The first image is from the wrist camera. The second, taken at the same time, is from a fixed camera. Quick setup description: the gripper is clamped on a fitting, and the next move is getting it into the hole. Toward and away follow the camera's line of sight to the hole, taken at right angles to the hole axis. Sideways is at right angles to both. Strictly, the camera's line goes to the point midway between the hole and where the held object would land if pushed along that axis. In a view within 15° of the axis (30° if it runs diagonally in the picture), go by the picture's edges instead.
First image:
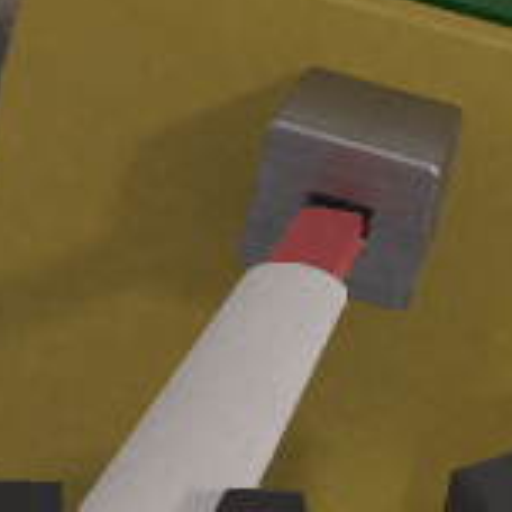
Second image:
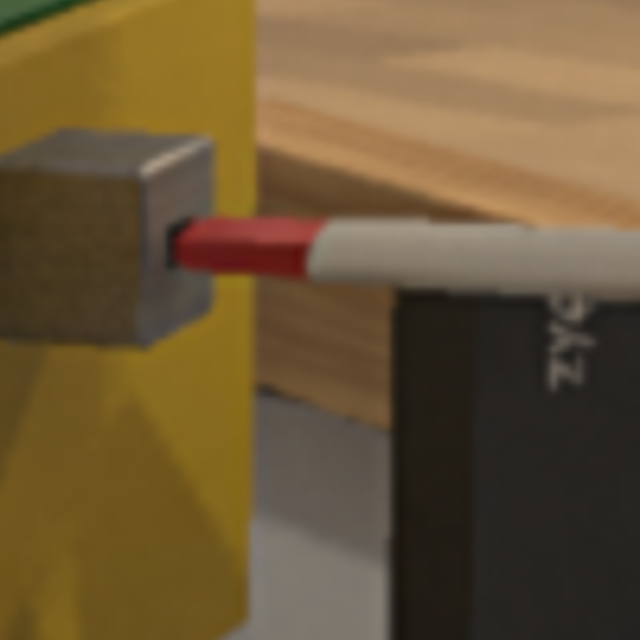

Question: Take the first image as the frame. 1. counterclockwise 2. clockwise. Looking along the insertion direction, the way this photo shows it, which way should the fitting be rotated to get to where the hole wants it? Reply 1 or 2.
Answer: 2
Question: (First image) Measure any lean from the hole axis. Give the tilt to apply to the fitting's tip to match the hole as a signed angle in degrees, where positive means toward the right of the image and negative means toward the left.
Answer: -2°
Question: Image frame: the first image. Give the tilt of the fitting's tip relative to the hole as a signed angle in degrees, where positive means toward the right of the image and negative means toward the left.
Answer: +2°
